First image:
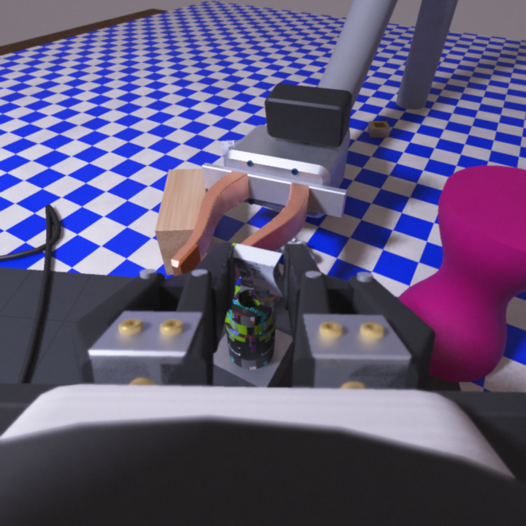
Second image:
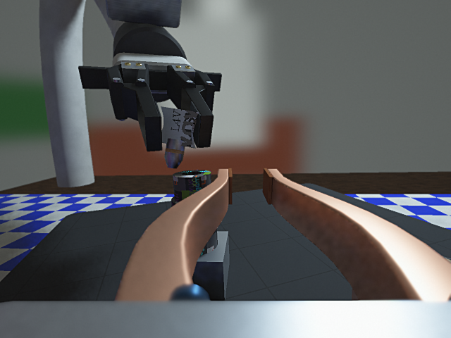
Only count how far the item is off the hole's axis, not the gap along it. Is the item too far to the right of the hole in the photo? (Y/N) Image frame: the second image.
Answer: N

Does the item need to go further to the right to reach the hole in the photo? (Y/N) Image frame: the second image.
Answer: Y

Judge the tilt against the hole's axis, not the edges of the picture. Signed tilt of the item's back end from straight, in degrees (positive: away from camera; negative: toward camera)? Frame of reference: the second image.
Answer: +6°

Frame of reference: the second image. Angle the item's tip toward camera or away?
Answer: away

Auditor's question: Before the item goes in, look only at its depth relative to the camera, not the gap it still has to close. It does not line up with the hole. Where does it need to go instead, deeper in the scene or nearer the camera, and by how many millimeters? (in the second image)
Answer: Nearer the camera, 3.2 mm

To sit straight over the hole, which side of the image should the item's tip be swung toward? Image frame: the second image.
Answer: Right

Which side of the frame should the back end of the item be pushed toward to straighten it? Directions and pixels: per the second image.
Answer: Left

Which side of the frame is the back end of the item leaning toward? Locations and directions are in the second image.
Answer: Right
